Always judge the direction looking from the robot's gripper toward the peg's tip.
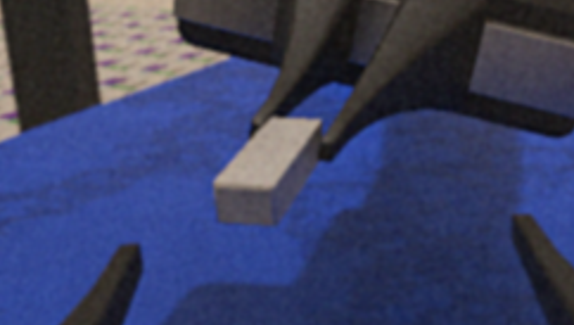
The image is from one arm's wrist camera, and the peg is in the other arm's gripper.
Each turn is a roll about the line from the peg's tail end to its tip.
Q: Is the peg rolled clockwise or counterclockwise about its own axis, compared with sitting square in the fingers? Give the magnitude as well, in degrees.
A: Clockwise, 13°
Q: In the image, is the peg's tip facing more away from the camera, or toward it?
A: Toward
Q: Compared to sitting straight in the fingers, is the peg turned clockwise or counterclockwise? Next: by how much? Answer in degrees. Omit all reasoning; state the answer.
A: Clockwise, 13°
